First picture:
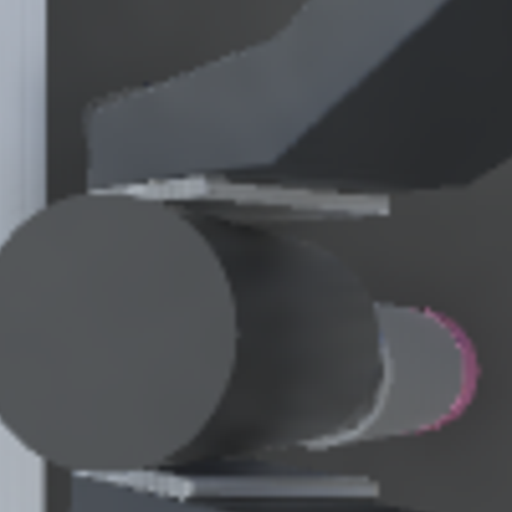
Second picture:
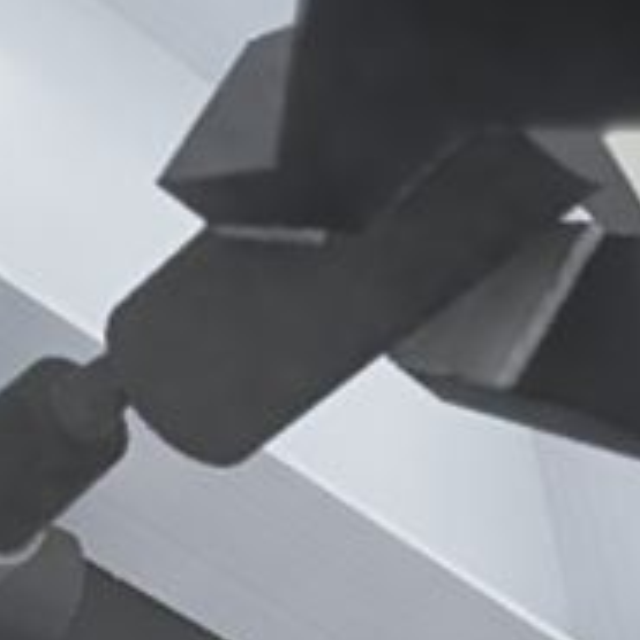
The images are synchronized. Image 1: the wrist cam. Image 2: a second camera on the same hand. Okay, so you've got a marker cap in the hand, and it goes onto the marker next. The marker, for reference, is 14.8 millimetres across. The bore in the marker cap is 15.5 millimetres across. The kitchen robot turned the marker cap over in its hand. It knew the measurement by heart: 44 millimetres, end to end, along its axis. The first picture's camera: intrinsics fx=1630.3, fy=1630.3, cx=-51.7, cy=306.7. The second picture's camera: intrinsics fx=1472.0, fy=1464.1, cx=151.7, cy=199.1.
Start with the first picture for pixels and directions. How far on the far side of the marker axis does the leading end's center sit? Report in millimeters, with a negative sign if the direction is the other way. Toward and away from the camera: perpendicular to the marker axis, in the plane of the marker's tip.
-3.9
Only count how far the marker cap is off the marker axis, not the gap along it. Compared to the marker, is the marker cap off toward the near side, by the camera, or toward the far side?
Toward the near side, 3.9 mm.
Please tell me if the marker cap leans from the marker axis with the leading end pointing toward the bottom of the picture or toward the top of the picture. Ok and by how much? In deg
0°
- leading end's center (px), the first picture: [275, 341]
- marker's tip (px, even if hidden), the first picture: [240, 370]
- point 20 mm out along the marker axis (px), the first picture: [171, 371]
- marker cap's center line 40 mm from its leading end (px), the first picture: [120, 333]
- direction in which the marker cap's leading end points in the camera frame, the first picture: [0.45, 0.03, 0.89]
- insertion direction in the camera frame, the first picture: [0.45, 0.03, 0.89]
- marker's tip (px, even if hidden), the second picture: [146, 352]
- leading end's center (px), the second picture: [181, 381]
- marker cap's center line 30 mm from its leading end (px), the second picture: [409, 192]
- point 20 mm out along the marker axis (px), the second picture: [285, 233]
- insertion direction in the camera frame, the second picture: [-0.64, 0.60, 0.48]
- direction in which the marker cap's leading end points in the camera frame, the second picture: [-0.64, 0.60, 0.48]
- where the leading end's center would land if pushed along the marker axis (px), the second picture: [164, 394]
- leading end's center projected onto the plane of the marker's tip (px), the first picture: [282, 342]
